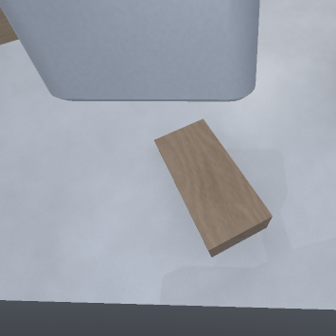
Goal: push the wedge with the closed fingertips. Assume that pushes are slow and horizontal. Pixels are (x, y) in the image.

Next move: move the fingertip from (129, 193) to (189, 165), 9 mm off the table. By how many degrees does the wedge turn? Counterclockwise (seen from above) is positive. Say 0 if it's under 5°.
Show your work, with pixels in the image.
In the image, it goes mostly right.
The center of mass is at (214, 192).
The push's line passes above the center of mass.
Pushing right, above the center of mass, turns it clockwise.
Answer: -22
